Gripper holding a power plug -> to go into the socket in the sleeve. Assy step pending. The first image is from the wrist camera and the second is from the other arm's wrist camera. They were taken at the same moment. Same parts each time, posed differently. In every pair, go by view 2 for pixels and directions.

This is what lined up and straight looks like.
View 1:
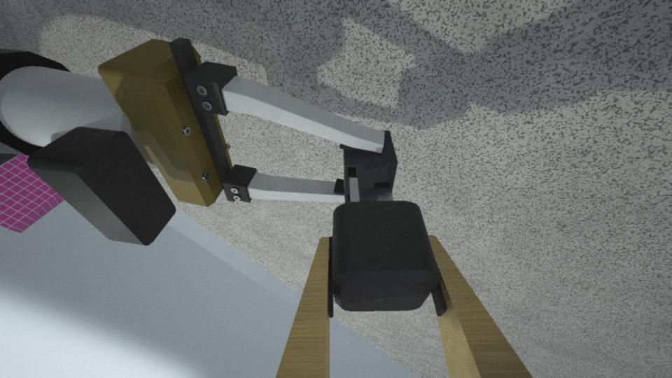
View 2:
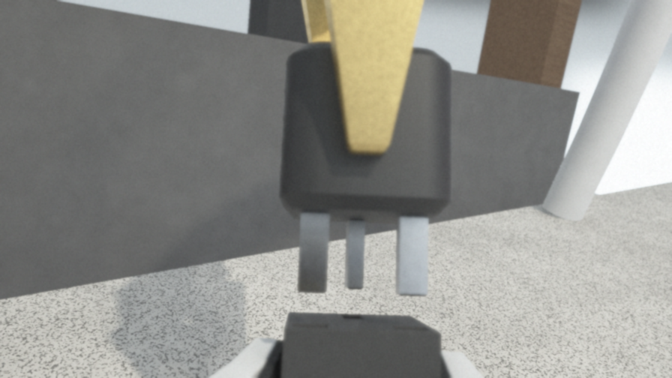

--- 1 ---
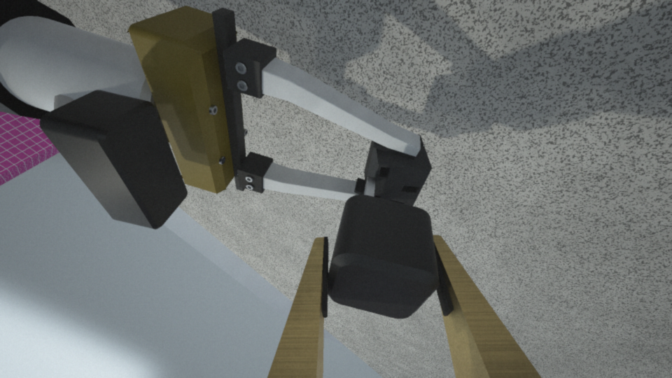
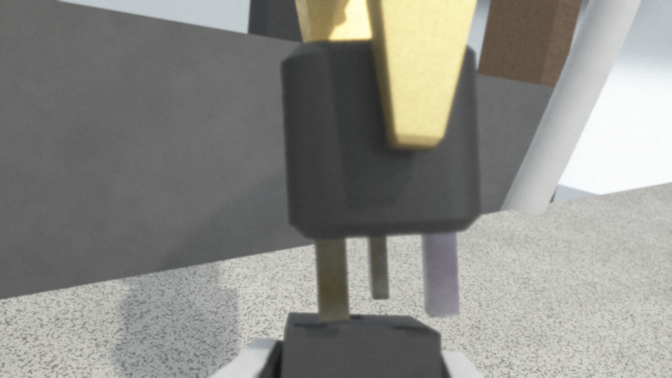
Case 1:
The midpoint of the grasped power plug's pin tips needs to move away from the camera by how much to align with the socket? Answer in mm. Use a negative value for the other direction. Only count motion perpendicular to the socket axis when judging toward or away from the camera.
6.4

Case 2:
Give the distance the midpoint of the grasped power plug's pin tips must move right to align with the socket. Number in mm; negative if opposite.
-6.1
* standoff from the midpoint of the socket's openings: 4.6 mm

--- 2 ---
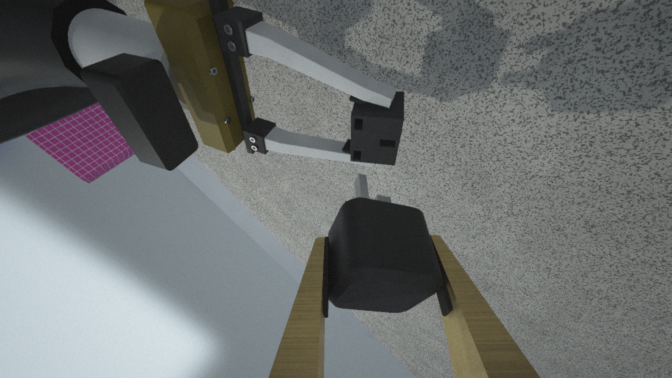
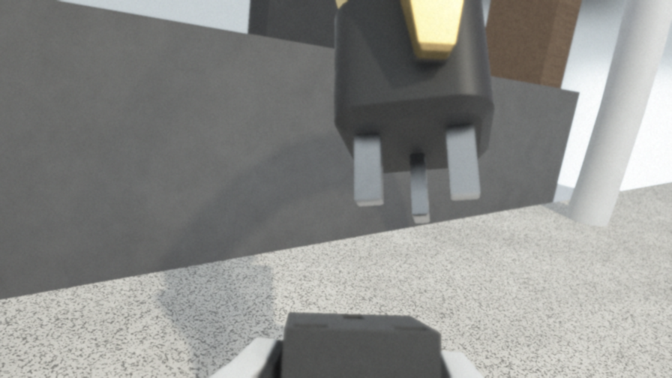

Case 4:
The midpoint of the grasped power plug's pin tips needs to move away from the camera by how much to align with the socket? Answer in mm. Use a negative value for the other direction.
-3.5

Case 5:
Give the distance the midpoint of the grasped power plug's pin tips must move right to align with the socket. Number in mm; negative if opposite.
-14.8
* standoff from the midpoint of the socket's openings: 26.7 mm

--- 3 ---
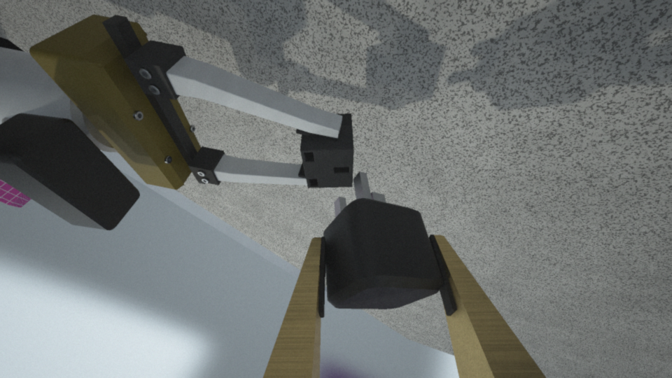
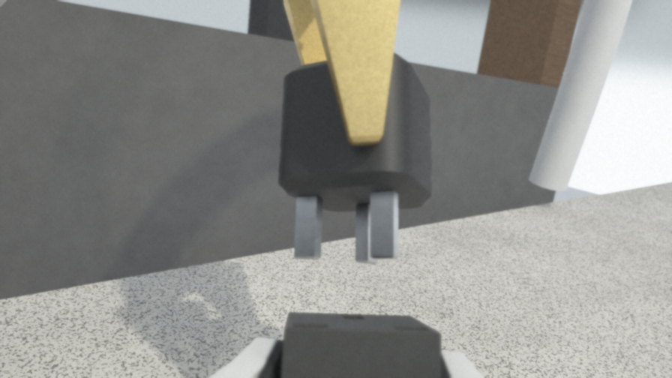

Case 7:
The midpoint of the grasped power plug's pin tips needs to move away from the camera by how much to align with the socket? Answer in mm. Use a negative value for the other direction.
-19.4

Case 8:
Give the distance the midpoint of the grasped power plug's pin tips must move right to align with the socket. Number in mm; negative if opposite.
0.1
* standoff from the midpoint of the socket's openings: 13.8 mm
